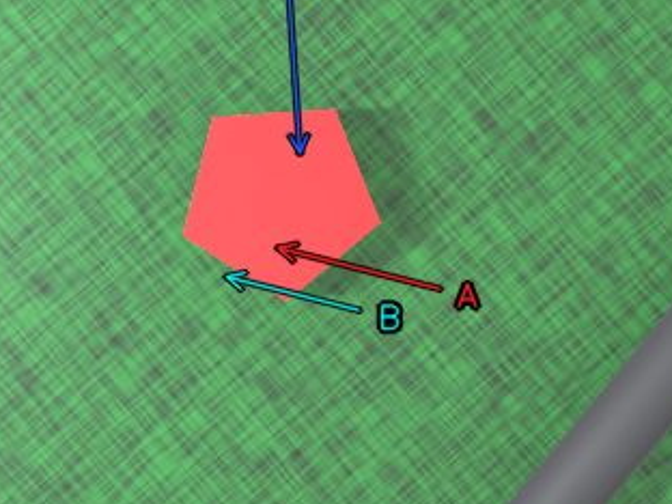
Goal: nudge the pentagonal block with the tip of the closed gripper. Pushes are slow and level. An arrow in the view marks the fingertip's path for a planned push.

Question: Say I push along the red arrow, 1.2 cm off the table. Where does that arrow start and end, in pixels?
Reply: From [440, 289] to [278, 248]

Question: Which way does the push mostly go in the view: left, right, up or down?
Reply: left

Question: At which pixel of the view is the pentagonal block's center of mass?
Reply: [277, 196]

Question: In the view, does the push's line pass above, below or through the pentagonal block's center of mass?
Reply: Below it

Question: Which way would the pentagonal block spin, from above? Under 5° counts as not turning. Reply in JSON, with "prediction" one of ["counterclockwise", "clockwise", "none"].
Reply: {"prediction": "clockwise"}
